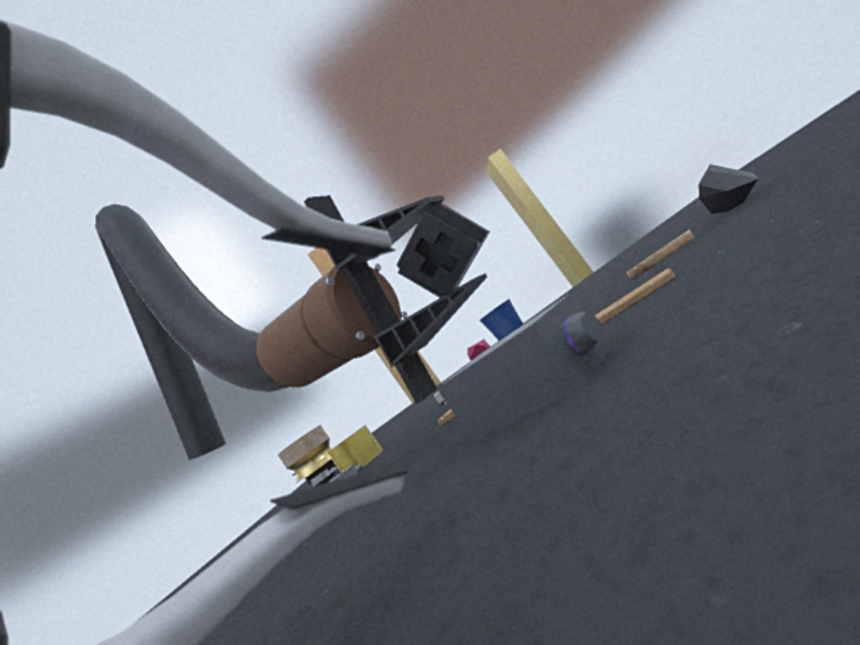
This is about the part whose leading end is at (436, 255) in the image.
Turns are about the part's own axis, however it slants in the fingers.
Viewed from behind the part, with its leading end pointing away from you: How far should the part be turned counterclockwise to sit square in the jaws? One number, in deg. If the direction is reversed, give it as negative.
30
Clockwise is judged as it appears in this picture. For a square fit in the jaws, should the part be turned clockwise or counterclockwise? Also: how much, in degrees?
Clockwise, 30°
